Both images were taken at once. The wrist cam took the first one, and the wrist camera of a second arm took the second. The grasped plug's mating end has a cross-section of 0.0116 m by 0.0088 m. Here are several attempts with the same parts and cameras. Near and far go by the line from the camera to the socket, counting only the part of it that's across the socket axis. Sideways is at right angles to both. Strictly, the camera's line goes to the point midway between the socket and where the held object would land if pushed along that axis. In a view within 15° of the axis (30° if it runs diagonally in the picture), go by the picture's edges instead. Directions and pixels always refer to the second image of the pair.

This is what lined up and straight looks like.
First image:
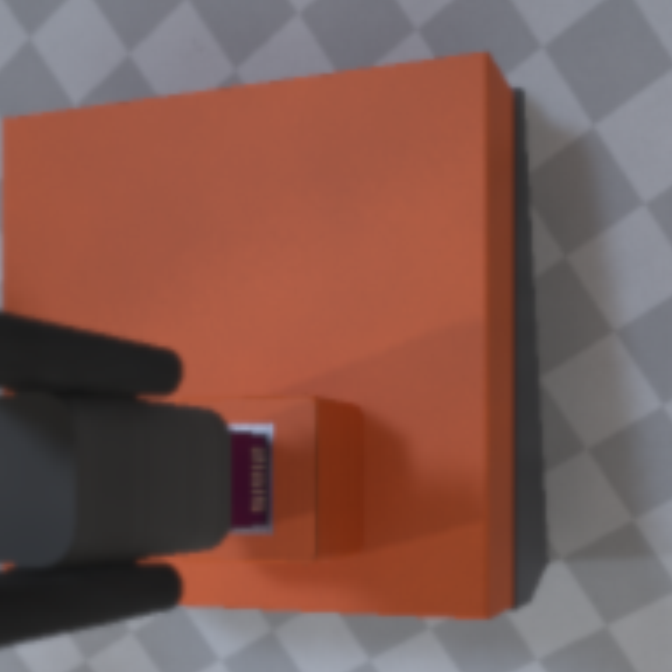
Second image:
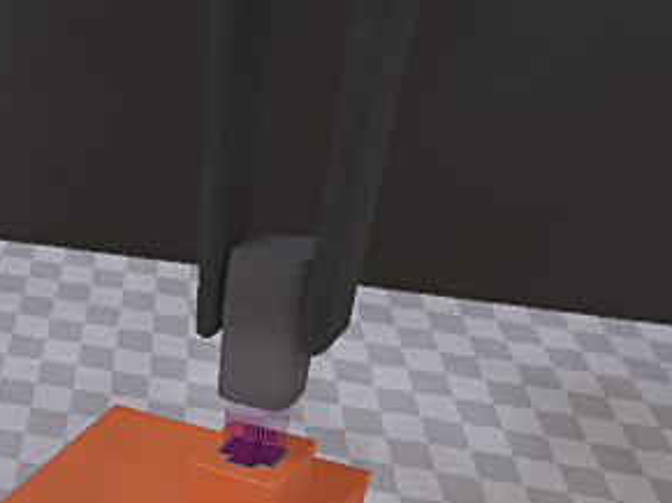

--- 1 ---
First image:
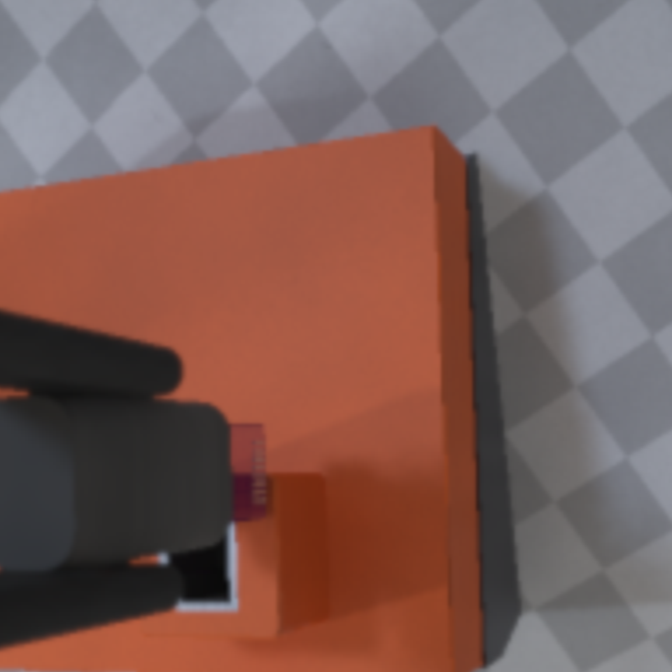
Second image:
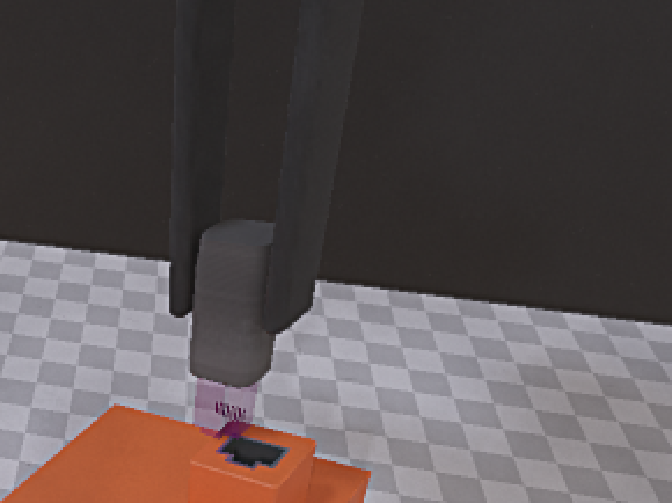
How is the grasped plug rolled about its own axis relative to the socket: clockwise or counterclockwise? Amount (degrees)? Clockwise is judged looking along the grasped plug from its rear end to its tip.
2° clockwise
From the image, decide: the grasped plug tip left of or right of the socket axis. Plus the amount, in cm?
0.73 cm left
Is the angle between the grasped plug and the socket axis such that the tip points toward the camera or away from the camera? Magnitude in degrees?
1° away
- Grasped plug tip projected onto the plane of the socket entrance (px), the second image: [221, 426]

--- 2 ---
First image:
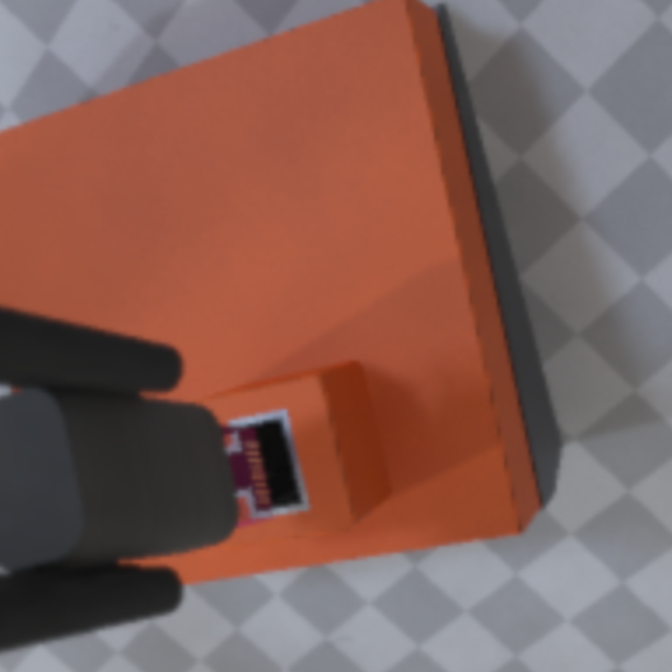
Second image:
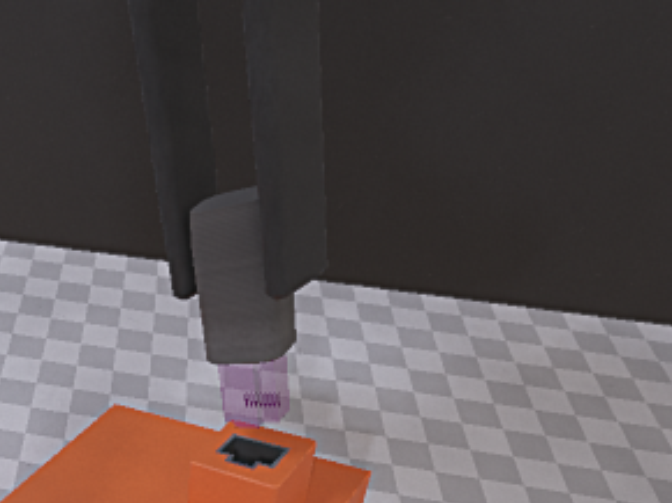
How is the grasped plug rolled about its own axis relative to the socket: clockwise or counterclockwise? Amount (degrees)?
5° counterclockwise
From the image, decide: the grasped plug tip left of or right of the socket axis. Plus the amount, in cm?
0.00 cm
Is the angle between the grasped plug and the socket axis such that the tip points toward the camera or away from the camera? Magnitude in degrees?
6° toward
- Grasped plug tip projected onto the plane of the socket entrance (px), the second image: [252, 450]

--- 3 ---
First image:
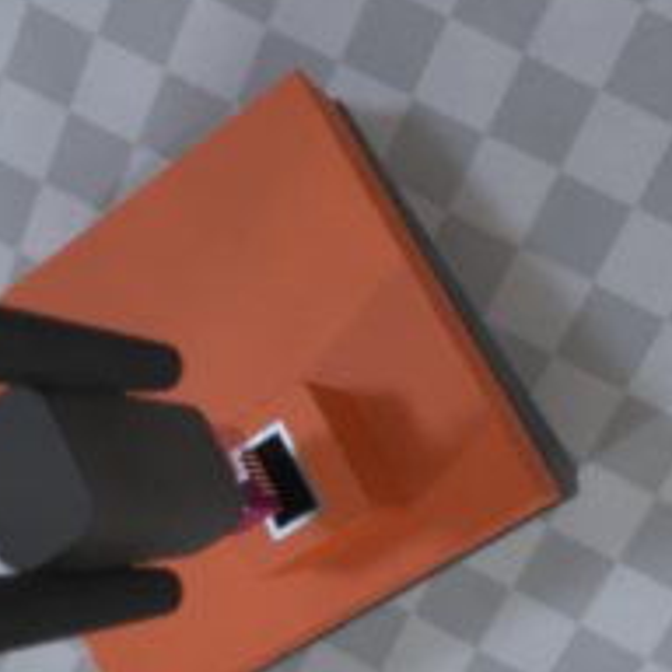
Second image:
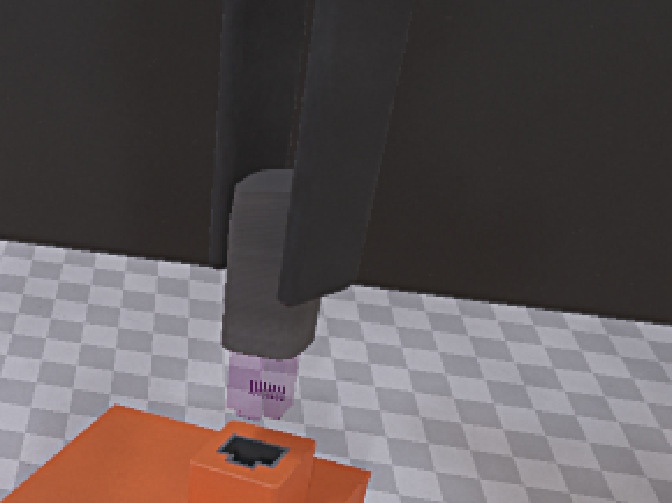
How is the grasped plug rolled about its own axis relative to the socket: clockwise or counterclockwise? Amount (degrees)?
0°
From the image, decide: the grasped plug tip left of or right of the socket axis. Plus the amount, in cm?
0.01 cm right
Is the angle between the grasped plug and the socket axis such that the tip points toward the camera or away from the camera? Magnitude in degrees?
0°
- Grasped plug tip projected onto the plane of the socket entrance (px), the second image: [253, 450]

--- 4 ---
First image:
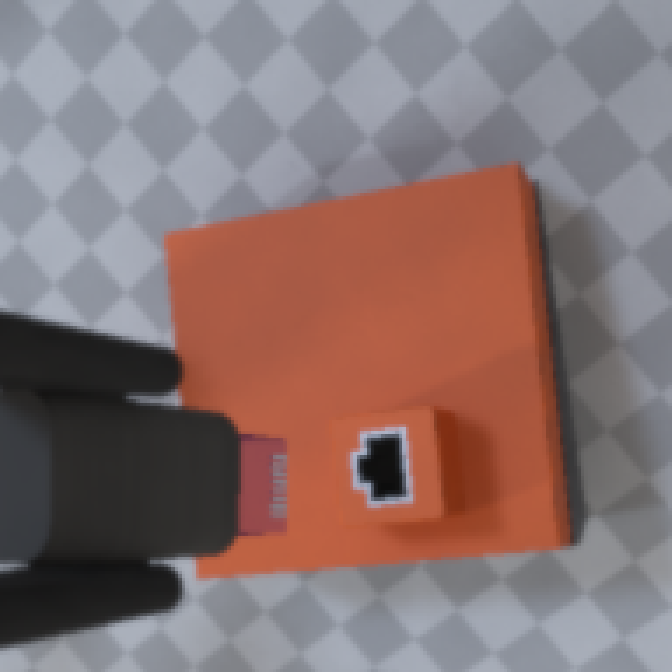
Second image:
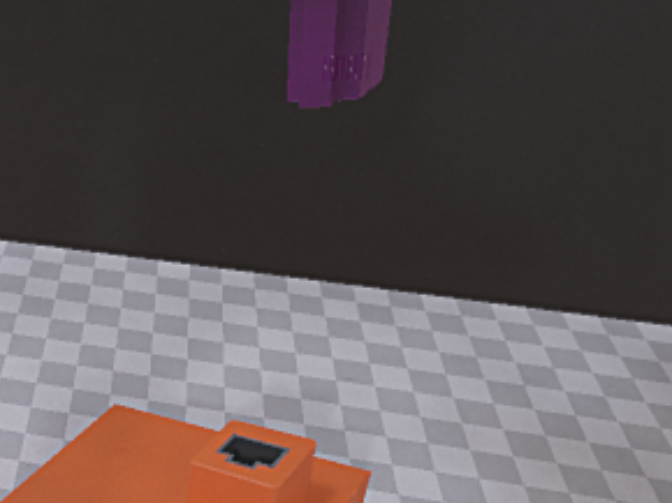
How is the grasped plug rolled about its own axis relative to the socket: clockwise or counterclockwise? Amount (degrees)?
6° clockwise
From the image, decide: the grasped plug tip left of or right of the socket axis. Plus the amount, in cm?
0.51 cm right
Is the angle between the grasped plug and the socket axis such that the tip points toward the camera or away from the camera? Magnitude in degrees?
6° away
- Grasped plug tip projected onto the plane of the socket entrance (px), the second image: [278, 445]
